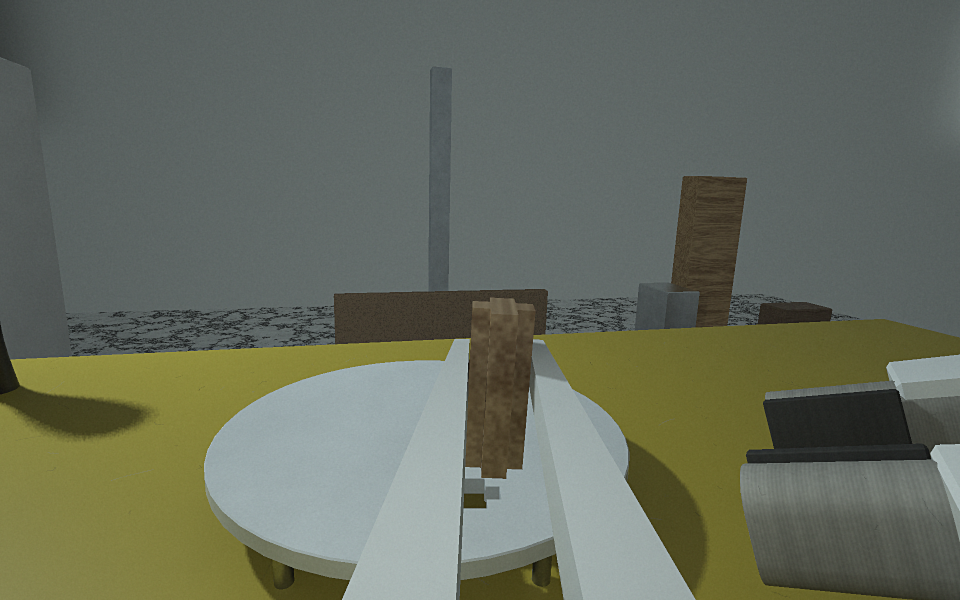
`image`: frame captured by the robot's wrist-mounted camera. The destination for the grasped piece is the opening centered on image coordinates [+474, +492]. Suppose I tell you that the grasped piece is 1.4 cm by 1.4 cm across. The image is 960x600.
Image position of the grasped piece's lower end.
(493, 461)
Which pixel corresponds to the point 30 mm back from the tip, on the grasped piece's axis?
(500, 346)
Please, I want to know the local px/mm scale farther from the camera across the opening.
2.1
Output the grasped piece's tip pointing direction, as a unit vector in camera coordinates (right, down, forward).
[-0.05, 0.97, 0.25]
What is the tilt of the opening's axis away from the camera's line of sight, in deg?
57 degrees
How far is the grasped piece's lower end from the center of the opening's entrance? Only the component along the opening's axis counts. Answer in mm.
17.3 mm
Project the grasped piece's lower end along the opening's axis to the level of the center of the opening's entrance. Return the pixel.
(490, 523)
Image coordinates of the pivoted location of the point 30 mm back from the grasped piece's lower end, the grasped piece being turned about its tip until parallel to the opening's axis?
(497, 344)
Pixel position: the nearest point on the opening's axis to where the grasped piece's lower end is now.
(476, 435)
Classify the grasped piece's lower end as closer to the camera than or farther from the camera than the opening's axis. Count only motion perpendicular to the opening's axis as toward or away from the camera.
Closer
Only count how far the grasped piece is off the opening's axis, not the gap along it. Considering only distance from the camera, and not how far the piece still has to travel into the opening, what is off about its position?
It is too close to the camera
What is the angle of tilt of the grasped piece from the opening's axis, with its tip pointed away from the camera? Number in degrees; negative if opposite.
+2
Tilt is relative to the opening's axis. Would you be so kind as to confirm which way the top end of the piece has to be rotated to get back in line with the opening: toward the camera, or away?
Away
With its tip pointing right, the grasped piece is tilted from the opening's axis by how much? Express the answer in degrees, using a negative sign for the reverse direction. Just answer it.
-1
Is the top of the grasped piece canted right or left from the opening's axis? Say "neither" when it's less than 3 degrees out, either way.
neither
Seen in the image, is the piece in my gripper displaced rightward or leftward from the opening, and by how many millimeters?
Rightward, 4.5 mm
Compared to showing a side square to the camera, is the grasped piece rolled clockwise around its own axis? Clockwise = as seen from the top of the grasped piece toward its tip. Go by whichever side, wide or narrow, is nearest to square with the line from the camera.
No
